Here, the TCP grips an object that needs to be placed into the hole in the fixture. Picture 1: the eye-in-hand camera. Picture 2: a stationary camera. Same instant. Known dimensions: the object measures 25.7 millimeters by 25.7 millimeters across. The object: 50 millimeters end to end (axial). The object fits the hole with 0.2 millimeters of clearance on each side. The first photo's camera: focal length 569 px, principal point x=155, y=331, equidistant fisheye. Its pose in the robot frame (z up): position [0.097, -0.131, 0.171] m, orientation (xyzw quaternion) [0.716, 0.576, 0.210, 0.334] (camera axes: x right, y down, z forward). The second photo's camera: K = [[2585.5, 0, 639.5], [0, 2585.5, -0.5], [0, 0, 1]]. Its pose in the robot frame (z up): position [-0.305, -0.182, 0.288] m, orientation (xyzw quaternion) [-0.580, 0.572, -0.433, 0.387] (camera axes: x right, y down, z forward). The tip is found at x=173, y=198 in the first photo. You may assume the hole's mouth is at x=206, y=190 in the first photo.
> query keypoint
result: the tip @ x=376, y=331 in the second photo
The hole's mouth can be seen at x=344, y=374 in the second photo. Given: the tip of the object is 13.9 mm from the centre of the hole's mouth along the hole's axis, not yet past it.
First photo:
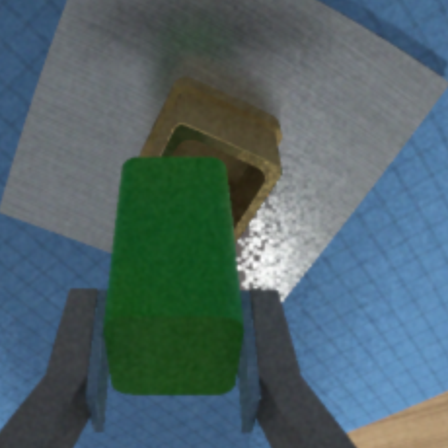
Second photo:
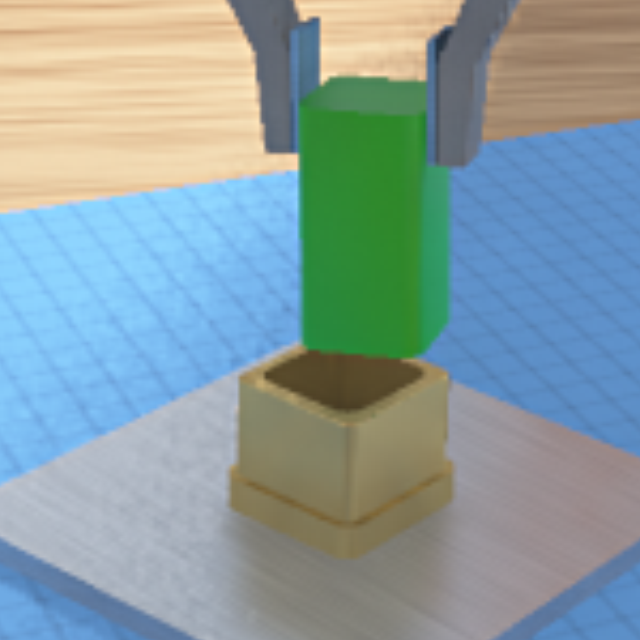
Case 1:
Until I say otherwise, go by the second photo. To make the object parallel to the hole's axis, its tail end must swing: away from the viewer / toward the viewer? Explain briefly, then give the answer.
If it were straight, the object would be seen about 63° from end-on
It's seen about 69° from end-on
Its tail end leans 69 - 63 = 6° away from the viewer, so its tip points toward the viewer
Answer: toward

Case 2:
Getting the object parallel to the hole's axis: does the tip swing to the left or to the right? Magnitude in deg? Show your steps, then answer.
Tip at x=376, y=331
50 mm back along its center line: x=375, y=95
If it were straight, that would be at x=383, y=103
The difference has a component of 7.9 px to the left
At about 5.06 px/mm, that's 7.9 / 5.06 = 1.6 mm
Its tail end leans asin(1.6 / 50) = 2° that way, so its tip points to the right
Answer: left, 2°

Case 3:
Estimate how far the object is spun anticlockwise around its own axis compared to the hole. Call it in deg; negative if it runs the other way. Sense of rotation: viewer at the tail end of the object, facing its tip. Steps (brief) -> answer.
Across its tip, its midline runs from x=316, y=326 to x=437, y=337
Matched to the hole, that would run from x=329, y=318 to x=424, y=346
So it's rolled about 24° anticlockwise
Answer: 24

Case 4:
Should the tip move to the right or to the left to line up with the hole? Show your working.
Tip at x=376, y=331, hole at x=344, y=374
Gap along the axis ≈ 13.9 mm
Pushed straight in, it lands at x=374, y=393
Its miss has a component of 30.3 px to the right
Scale that way ≈ 4.86 px/mm
Offset = 30.3 / 4.86 = 6.2 mm
Answer: left

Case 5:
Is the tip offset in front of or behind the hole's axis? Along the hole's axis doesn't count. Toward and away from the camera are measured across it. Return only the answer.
in front

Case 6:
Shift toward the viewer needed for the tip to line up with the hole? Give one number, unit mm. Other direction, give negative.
-8.1
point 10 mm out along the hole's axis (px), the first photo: x=206, y=210
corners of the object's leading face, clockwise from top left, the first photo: x=120, y=157, x=227, y=157, x=221, y=236, x=126, y=236
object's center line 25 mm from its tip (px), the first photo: x=173, y=267
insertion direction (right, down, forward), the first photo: [0.08, -0.72, 0.69]
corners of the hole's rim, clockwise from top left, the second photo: x=254, y=376, x=339, y=334, x=433, y=372, x=349, y=417
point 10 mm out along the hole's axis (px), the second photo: x=345, y=331
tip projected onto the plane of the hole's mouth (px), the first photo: x=176, y=171

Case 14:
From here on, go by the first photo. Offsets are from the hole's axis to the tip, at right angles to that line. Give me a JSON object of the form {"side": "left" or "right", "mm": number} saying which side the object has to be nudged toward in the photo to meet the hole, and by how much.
{"side": "right", "mm": 8.5}
